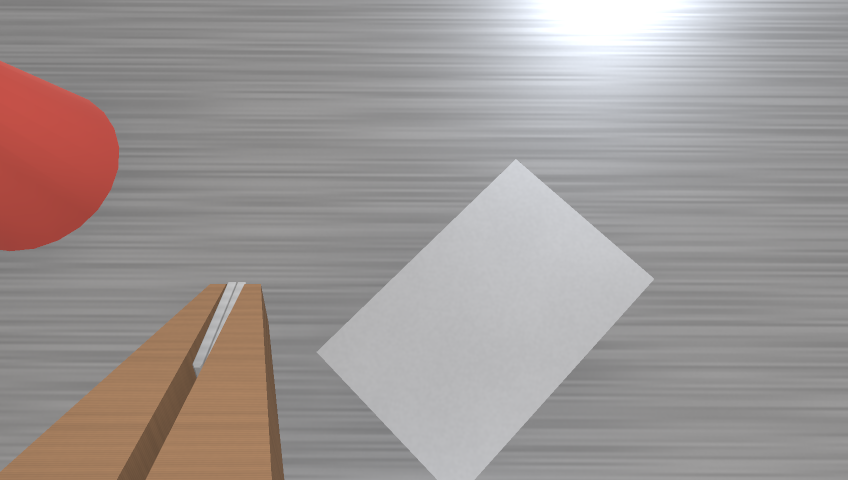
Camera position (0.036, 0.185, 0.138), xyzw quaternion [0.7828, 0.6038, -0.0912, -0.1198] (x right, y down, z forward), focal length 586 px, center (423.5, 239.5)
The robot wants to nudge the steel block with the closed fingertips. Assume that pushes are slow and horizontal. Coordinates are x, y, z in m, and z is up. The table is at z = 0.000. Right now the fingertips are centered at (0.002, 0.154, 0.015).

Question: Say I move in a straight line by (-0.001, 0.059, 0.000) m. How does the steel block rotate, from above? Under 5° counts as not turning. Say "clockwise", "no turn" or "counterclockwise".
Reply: clockwise

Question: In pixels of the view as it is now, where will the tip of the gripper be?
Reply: (504, 226)

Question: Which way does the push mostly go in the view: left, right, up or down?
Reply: right

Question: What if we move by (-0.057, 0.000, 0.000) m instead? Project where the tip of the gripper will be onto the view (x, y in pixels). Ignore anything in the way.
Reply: (202, 75)

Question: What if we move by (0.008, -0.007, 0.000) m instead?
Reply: (214, 346)

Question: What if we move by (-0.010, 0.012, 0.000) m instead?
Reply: (289, 241)

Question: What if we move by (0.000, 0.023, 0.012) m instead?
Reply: (336, 258)

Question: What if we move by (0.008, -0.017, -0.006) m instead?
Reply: (176, 357)

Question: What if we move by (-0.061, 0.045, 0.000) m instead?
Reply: (380, 20)
